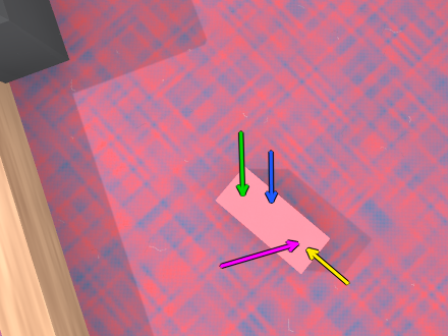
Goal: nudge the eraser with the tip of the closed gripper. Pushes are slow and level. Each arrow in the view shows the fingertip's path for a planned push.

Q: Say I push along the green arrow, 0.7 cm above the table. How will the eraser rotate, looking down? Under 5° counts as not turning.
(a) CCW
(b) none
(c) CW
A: a
